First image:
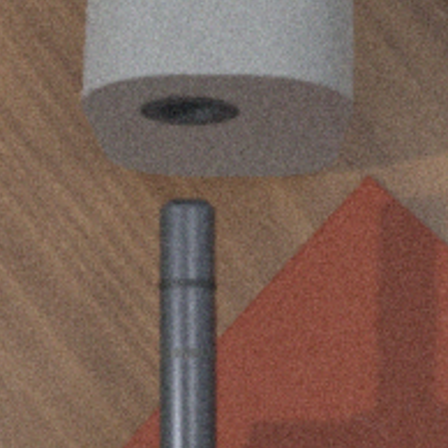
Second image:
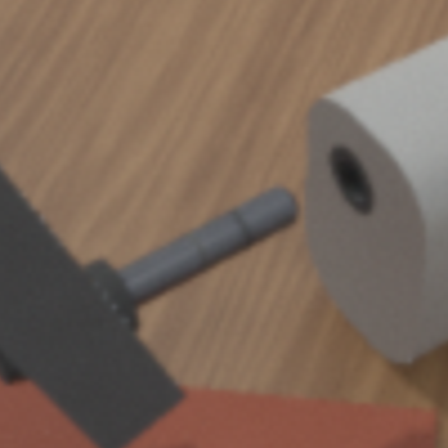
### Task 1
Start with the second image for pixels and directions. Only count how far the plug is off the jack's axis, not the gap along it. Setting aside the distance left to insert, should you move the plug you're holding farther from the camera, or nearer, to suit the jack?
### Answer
Farther
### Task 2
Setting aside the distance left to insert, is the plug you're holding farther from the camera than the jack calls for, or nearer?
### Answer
Nearer
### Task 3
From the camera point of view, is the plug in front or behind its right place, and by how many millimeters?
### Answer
In front, 2 mm
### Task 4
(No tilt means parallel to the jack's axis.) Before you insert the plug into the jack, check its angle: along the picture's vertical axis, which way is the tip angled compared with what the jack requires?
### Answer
Up
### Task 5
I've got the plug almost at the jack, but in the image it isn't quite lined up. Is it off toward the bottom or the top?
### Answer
top
